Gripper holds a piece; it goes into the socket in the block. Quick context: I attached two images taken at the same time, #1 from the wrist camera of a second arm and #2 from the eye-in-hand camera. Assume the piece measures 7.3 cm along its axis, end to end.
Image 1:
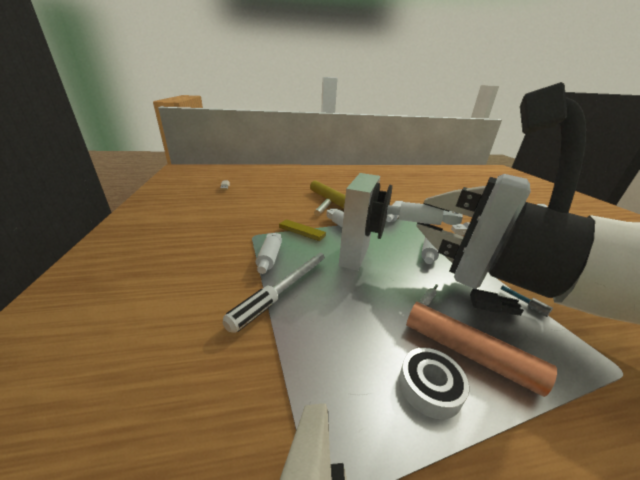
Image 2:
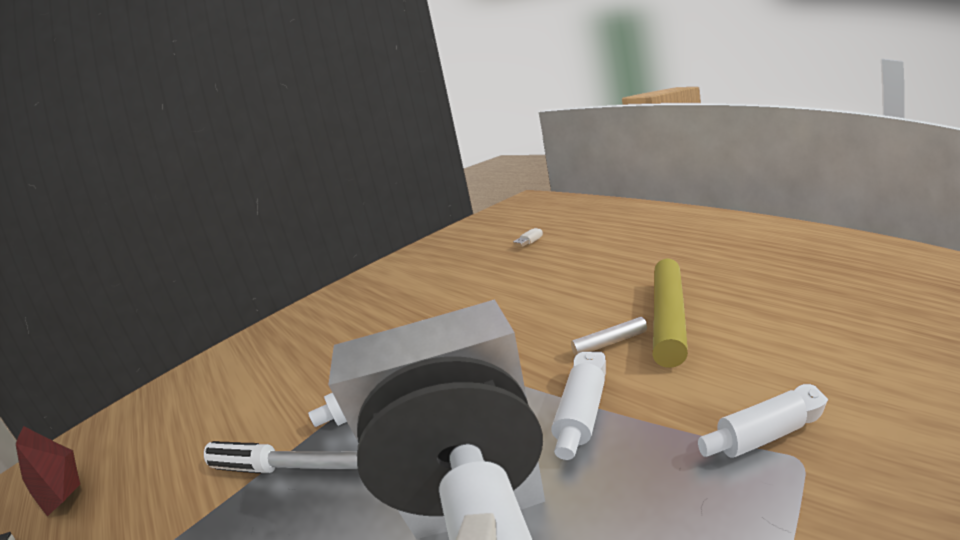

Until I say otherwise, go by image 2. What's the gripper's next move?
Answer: Swing the piece's tail end 4° to the far side, pivoting on its tip. Move the piece 3.5 mm left. Then guide it straight in.
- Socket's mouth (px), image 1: x=386, y=210
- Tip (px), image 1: x=387, y=209
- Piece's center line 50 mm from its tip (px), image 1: x=437, y=215
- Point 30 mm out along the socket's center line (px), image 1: x=415, y=215
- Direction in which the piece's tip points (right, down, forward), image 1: [-0.94, -0.15, 0.31]
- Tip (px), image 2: x=465, y=455
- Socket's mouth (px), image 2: x=453, y=457
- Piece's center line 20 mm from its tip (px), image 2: x=478, y=502
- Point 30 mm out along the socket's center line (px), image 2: x=475, y=536
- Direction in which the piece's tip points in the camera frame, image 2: [-0.21, -0.30, 0.93]
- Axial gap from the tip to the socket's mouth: 0.5 mm
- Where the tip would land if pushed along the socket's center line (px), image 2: x=464, y=454
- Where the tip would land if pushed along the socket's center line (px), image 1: x=387, y=209
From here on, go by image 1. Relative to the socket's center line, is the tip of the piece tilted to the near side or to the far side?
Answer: Far side
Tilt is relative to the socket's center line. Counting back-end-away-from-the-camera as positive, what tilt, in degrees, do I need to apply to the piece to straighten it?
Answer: 2 degrees
